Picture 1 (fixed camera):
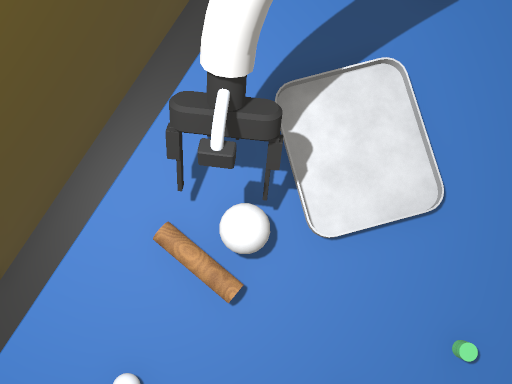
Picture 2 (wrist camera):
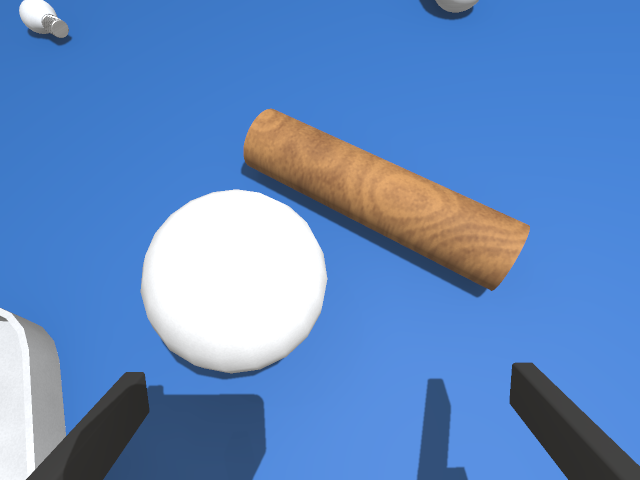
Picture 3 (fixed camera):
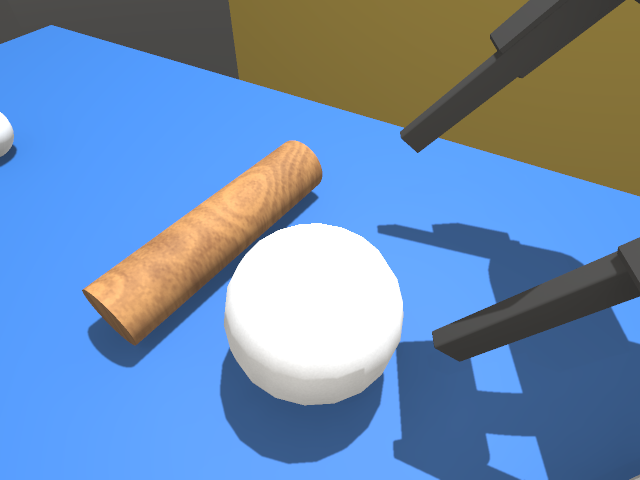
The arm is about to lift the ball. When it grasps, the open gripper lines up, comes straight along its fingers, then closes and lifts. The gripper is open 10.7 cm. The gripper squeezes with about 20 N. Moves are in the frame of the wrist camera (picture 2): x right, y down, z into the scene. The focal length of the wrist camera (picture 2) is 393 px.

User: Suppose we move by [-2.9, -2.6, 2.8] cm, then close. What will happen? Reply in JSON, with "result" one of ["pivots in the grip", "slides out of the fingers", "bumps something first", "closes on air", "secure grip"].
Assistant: {"result": "secure grip"}

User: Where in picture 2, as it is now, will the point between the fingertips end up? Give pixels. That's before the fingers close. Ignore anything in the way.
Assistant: [247, 287]

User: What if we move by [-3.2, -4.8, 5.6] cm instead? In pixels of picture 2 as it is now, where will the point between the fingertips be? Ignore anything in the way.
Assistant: [251, 230]
